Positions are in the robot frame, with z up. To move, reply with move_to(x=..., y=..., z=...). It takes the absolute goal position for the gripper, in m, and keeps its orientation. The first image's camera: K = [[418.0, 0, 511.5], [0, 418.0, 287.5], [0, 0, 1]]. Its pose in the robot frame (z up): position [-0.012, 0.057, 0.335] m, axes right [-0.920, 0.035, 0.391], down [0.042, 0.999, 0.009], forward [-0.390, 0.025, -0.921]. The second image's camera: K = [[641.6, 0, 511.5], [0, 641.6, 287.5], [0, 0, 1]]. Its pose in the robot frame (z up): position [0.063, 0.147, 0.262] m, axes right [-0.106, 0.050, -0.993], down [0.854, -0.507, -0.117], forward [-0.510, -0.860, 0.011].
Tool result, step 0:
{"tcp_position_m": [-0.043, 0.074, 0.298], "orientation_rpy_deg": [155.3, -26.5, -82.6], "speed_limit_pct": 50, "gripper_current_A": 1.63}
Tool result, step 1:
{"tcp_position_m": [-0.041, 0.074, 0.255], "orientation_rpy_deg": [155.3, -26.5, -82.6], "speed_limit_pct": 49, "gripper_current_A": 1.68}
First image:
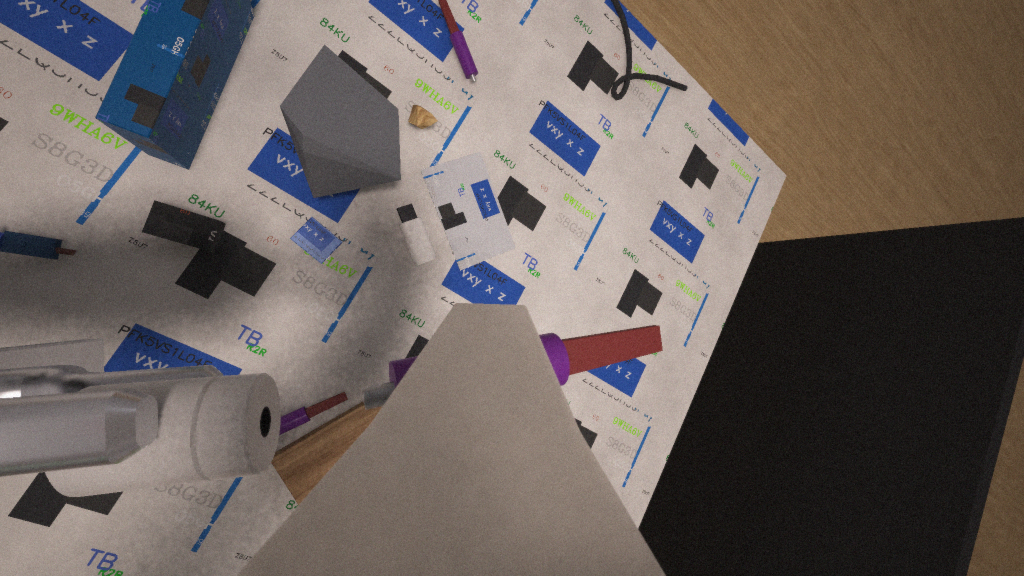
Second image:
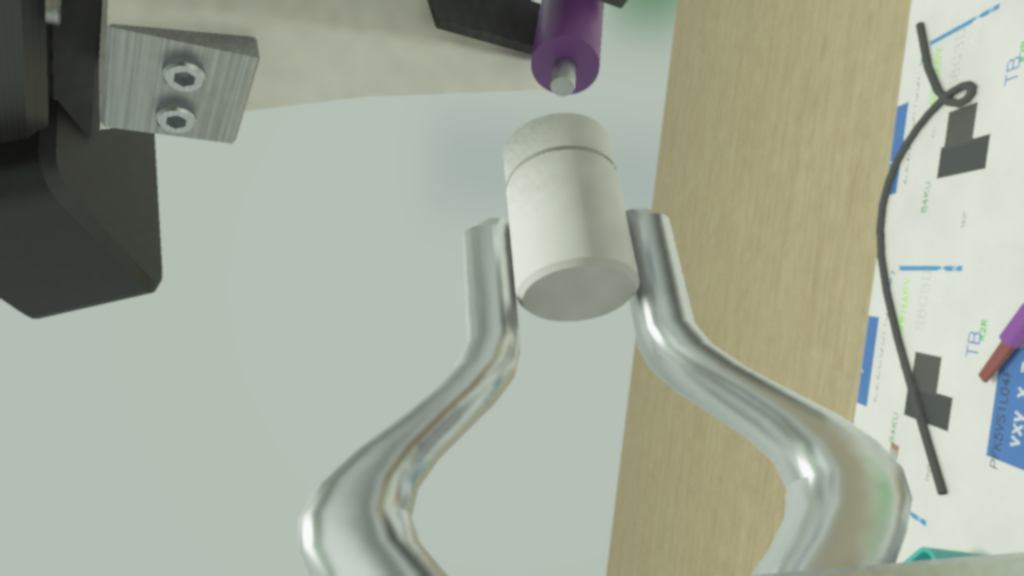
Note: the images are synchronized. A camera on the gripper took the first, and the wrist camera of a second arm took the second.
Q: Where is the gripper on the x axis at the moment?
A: -0.041 m
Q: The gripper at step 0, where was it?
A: [-0.043, 0.074, 0.298]
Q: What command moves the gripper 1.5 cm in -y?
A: move_to(x=-0.041, y=0.059, z=0.255)
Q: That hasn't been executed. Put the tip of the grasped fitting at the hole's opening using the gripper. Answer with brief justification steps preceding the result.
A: Now at [-0.041, 0.074, 0.255]
Move by [0.015, 0.002, 0.000]
x: -0.041 + 0.015 = -0.026
y: 0.074 + 0.002 = 0.076
z: 0.255 + 0.000 = 0.255
Final answer: move_to(x=-0.026, y=0.076, z=0.255)
